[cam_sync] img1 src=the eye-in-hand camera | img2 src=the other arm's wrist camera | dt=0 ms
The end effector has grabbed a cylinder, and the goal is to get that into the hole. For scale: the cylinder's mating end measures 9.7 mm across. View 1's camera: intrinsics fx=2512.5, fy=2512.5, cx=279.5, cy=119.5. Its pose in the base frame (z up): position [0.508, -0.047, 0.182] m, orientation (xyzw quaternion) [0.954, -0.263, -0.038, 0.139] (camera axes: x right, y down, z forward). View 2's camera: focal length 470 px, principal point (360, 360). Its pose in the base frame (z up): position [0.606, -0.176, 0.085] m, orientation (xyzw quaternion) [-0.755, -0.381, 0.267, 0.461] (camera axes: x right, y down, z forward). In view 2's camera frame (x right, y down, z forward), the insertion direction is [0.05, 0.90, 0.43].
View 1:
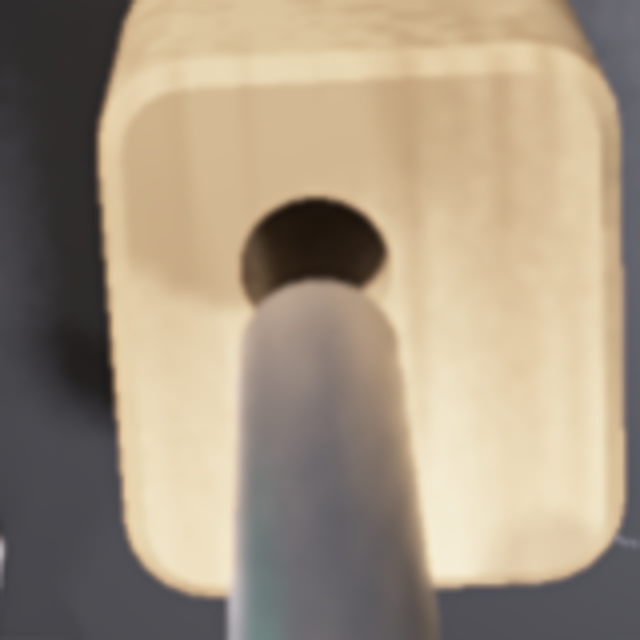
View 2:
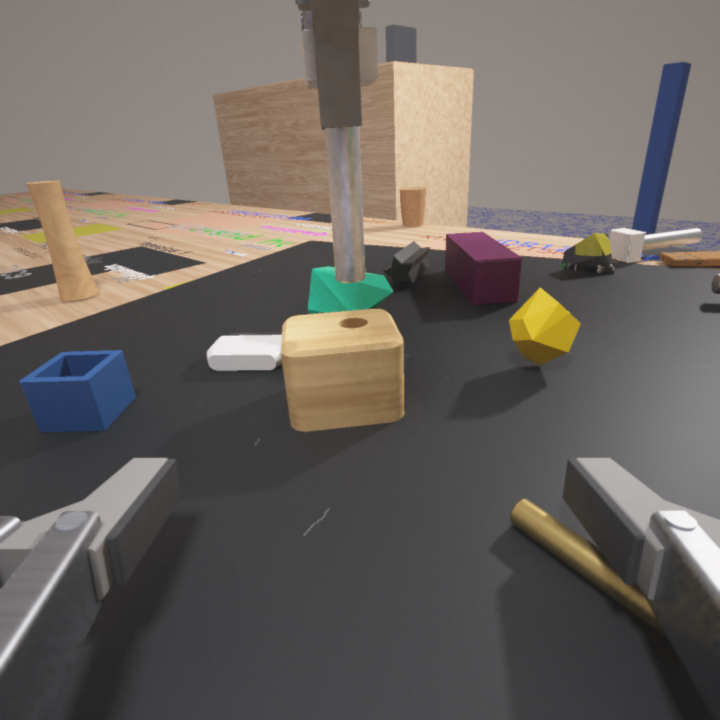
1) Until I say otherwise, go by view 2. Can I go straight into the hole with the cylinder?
Yes. It's lined up and straight, so guide it straight in.
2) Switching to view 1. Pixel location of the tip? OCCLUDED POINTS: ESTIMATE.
(319, 355)
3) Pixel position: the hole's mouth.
(315, 268)
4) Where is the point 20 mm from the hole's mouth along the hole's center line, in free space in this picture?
(320, 387)
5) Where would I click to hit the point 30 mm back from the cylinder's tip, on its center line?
(331, 587)
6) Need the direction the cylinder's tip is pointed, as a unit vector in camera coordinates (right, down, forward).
[-0.01, -0.28, 0.96]
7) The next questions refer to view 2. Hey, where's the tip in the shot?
(350, 278)
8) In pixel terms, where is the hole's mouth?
(353, 322)
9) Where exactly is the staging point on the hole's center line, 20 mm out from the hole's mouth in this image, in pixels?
(349, 264)
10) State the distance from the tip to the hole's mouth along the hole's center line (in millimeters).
15.2 mm
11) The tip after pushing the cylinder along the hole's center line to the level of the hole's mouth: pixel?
(353, 322)
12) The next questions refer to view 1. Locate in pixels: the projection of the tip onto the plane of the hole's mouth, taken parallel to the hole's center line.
(315, 268)
